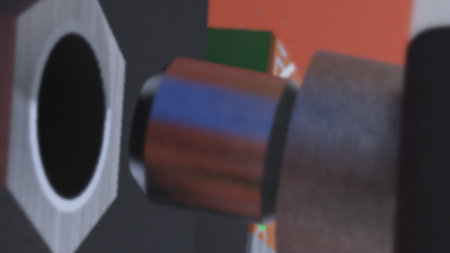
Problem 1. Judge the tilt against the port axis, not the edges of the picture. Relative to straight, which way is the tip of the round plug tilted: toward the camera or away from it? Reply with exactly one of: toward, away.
toward
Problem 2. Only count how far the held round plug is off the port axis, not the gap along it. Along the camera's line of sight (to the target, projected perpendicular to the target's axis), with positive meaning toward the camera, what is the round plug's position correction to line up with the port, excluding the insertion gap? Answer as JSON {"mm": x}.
{"mm": 6}
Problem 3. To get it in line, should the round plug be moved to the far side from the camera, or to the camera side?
To the camera side, 6 mm.
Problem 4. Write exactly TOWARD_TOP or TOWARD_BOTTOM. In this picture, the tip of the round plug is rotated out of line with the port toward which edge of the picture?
TOWARD_TOP
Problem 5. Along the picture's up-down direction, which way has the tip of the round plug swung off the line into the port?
Upward
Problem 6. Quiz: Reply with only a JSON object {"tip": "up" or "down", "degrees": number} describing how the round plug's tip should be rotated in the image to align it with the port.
{"tip": "down", "degrees": 7}
